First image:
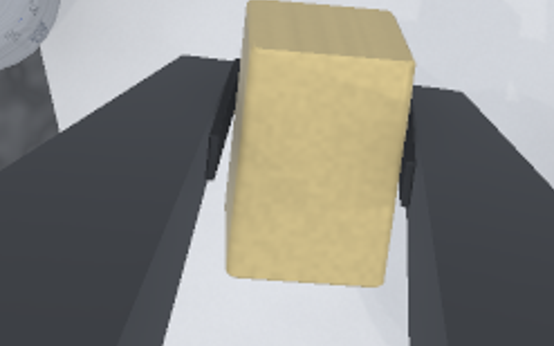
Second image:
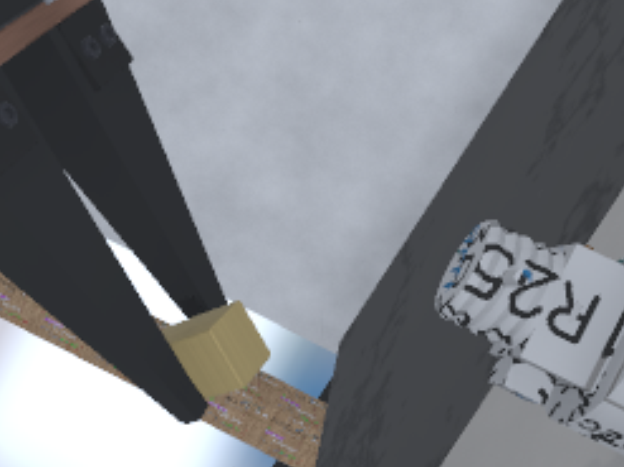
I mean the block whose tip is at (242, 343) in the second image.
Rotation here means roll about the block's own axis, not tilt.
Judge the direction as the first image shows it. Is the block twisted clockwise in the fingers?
no
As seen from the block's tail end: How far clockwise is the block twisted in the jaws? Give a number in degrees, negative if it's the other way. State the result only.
-8
